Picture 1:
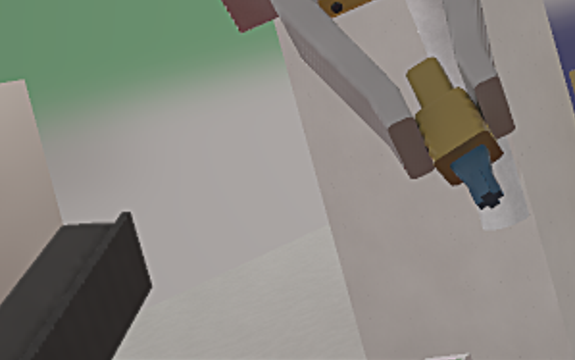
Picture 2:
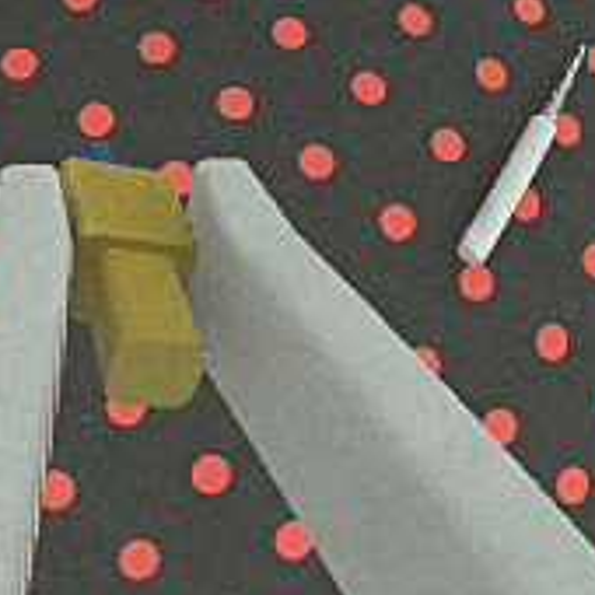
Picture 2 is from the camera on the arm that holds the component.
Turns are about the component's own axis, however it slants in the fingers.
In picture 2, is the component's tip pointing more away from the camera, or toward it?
away

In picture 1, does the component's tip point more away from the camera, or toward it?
toward

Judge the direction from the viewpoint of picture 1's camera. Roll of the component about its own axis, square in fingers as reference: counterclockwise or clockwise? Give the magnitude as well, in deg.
counterclockwise, 11°

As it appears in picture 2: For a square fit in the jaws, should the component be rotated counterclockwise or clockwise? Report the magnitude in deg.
counterclockwise, 11°
